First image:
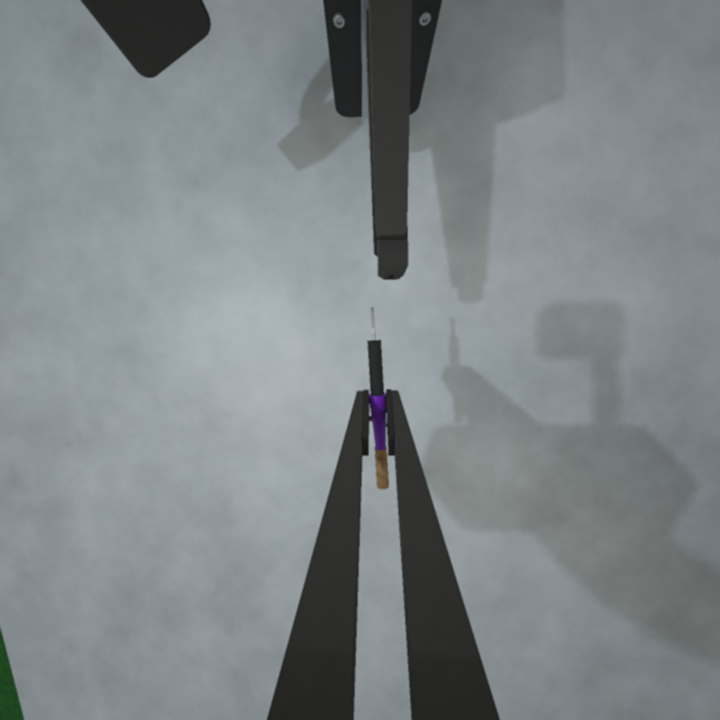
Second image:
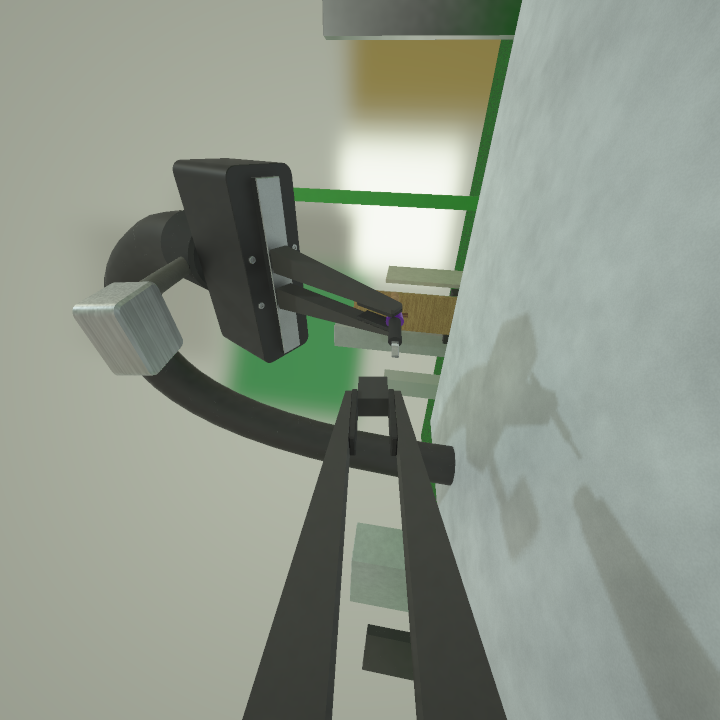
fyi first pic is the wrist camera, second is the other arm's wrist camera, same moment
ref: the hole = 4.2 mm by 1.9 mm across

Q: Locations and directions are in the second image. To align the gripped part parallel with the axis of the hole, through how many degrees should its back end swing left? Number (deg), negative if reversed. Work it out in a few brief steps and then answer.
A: Leading end at [395, 356]
50 mm back along its center line: [394, 311]
If it were straight, that would be at [390, 308]
The difference has a component of 4.5 px right
At about 1.65 px/mm, that's 4.5 / 1.65 = 2.7 mm
Its back end leans asin(2.7 / 50) = 3° that way, so its leading end points left
Final answer: +3
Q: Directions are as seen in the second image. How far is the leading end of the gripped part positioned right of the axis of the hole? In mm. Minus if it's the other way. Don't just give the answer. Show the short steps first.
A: Leading end at [395, 356], hole at [372, 381]
Gap along the axis ≈ 9.6 mm
Pushed straight in, it lands at [396, 369]
Its miss has a component of 24.7 px right
Scale that way ≈ 2.21 px/mm
Offset = 24.7 / 2.21 = 11.2 mm
Final answer: +11.2
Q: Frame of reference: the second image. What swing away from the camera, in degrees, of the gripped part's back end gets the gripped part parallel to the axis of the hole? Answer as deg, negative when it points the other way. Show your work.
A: Leading end at [395, 356]
50 mm back along its center line: [394, 311]
If it were straight, that would be at [390, 308]
The difference has a component of 3.7 px farther from the camera
At about 1.48 px/mm, that's 3.7 / 1.48 = 2.5 mm
Its back end leans asin(2.5 / 50) = 3° that way, so its leading end points closer to the camera
Final answer: -3
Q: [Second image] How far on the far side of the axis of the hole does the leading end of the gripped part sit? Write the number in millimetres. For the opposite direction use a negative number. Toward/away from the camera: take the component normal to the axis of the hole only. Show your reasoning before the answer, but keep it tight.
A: The second image: leading end at [395, 356], hole at [372, 381]
The first image: leading end at [372, 307], hole at [391, 276]
Let g be the gap along the axis, d the offset away from the second image's camera, and s the offset to the right in the second image
s ≈ 11.2 mm
In the second image it looks 11.8 mm out along the axis: 0.65 g - 0.76 d + 0.05 s = 11.8
In the first image it looks 11.9 mm out along the axis: 0.96 g + 0.04 d + 0.26 s = 11.9
Solving: g = 9.6 mm, d = -6.5 mm
Final answer: -6.5
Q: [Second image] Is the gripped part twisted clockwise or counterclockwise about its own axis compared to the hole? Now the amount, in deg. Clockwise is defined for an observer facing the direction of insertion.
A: Unclear from this view: probably between 23 degrees clockwise and 6 degrees counterclockwise. A closer look or another angle would help.
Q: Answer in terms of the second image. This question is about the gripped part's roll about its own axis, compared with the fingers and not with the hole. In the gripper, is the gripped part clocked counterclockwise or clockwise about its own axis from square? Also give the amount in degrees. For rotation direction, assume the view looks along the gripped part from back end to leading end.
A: Hard to tell from this view: somewhere between 26 degrees clockwise and 4 degrees counterclockwise. A closer look or another angle would help.
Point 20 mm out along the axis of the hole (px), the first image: [392, 329]
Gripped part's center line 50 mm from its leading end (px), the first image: [379, 425]
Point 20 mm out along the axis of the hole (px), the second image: [372, 356]
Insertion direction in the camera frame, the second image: [-0.03, 0.59, -0.80]
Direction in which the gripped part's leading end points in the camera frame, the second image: [-0.09, 0.55, -0.83]
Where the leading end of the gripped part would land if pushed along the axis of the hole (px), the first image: [371, 284]
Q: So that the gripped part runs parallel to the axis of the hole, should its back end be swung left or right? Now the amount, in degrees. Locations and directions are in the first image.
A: Left, 3 degrees
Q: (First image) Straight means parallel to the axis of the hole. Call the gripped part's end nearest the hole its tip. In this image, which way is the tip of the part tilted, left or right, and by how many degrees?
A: Left, 3 degrees
